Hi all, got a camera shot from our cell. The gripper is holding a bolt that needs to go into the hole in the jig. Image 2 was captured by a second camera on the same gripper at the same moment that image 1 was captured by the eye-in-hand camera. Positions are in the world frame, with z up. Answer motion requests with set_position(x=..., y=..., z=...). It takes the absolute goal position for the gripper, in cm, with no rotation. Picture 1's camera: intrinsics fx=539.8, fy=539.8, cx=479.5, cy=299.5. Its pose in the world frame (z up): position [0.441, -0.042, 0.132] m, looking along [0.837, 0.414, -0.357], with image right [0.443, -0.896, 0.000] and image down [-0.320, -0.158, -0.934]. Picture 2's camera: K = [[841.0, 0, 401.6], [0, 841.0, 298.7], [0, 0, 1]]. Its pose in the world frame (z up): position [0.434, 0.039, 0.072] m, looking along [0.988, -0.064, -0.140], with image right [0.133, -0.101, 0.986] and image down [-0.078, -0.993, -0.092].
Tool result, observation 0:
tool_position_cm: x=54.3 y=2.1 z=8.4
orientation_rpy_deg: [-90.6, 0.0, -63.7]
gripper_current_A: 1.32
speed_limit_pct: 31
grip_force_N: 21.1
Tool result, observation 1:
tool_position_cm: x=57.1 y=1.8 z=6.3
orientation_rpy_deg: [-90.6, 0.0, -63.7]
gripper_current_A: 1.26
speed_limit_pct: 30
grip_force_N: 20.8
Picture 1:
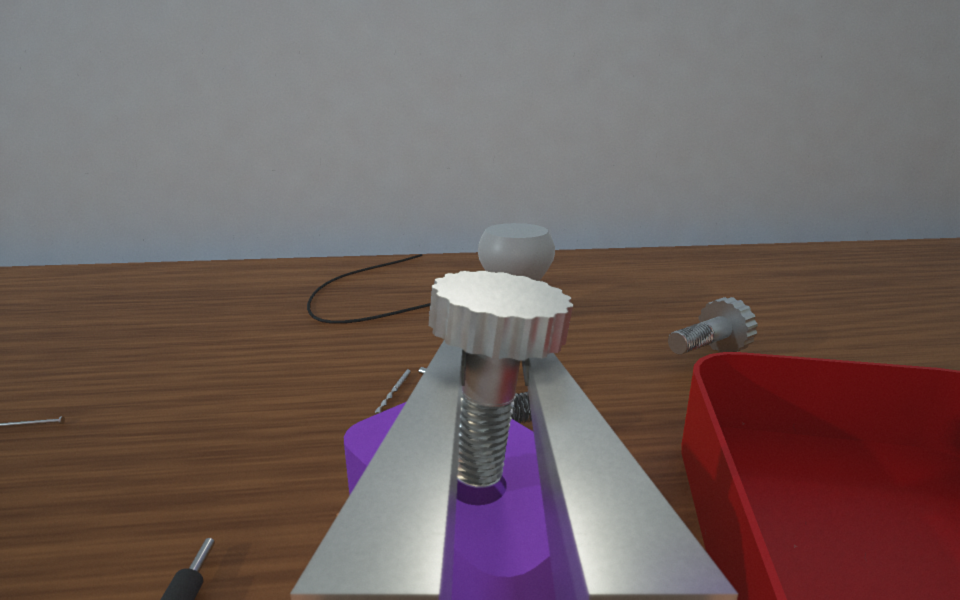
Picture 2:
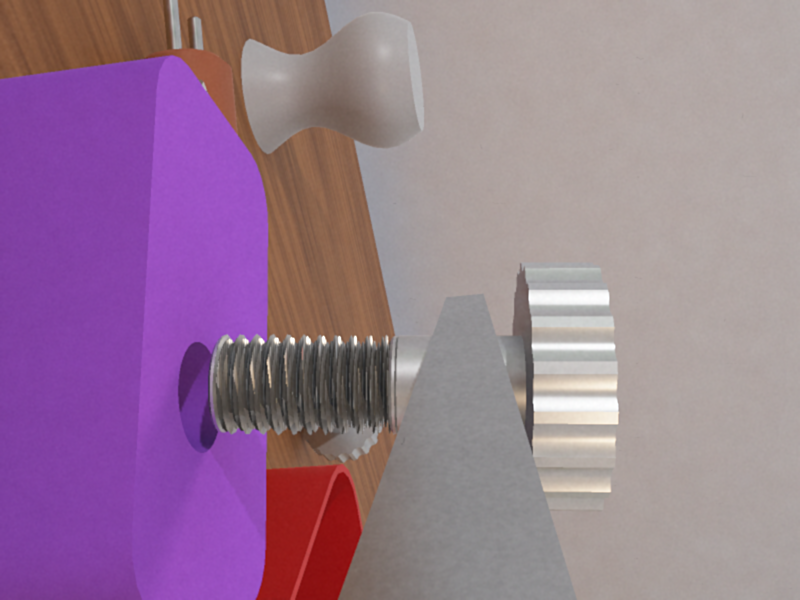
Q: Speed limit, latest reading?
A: 30%

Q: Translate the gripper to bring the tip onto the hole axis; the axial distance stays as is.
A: set_position(x=56.9, y=1.7, z=6.3)
